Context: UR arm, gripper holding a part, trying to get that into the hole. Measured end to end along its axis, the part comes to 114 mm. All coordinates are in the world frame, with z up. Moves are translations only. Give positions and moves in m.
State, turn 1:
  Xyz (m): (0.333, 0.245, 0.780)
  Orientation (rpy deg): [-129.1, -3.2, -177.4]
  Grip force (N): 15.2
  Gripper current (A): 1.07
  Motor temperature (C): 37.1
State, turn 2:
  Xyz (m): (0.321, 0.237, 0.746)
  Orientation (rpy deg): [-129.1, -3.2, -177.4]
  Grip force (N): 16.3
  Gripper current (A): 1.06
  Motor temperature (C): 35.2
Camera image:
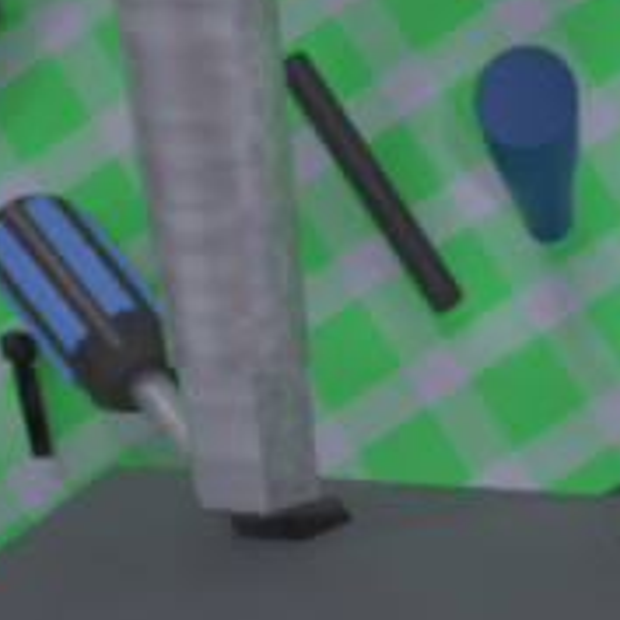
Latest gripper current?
1.06 A
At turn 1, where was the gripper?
(0.333, 0.245, 0.780)
